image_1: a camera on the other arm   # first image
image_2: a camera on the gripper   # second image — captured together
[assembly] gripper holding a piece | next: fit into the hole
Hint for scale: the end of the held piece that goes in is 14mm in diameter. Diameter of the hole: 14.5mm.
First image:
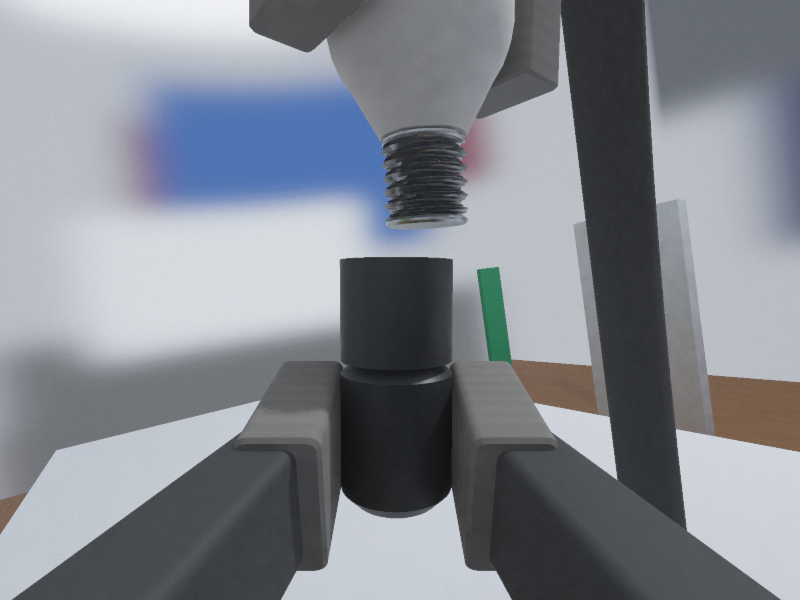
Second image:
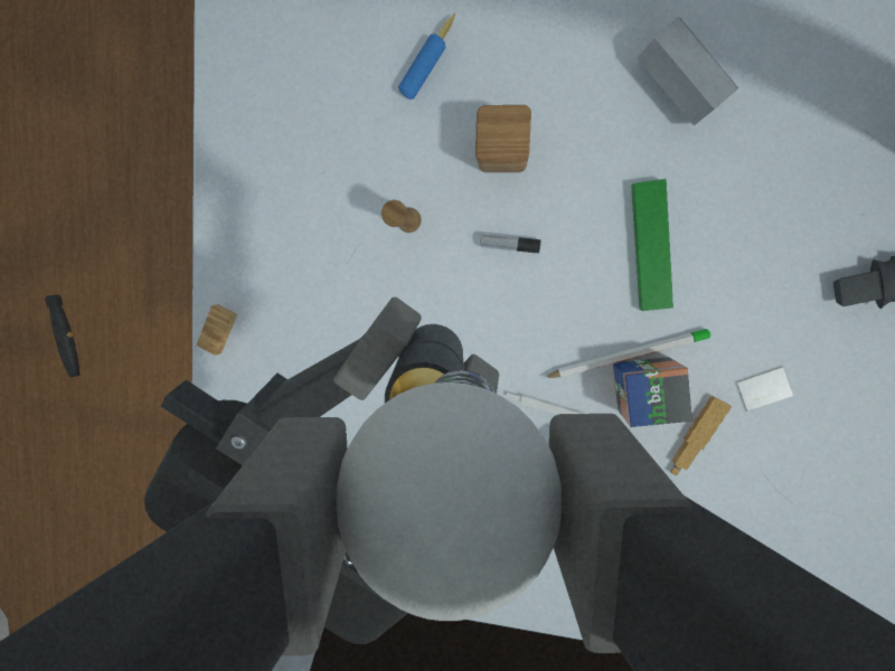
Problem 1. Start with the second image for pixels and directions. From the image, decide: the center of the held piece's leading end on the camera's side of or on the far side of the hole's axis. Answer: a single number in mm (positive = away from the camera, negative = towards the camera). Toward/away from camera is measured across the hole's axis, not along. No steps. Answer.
-3.0

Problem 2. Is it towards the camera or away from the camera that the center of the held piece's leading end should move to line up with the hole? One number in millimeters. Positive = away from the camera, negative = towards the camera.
3.0

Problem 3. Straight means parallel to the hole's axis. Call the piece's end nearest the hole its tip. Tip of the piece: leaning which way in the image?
Right

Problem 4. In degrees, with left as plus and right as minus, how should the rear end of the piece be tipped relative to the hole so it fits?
-3°

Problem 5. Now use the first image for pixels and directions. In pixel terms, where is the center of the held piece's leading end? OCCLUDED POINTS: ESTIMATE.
(426, 225)

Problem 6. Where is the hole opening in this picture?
(396, 259)

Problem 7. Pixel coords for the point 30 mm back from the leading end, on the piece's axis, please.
(418, 35)

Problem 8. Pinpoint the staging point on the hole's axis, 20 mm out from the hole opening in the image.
(396, 124)

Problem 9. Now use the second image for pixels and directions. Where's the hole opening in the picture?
(424, 400)

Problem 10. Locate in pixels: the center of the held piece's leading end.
(462, 401)

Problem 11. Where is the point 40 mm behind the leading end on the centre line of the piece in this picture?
(442, 534)

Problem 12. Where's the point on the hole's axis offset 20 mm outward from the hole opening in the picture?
(415, 445)

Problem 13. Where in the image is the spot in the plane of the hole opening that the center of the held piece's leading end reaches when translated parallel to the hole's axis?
(461, 390)

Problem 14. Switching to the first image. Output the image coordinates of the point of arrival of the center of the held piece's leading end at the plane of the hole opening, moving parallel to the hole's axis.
(426, 261)

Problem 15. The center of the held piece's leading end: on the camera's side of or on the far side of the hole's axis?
far side

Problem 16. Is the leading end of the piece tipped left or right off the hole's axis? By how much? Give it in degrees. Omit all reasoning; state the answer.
right, 3°
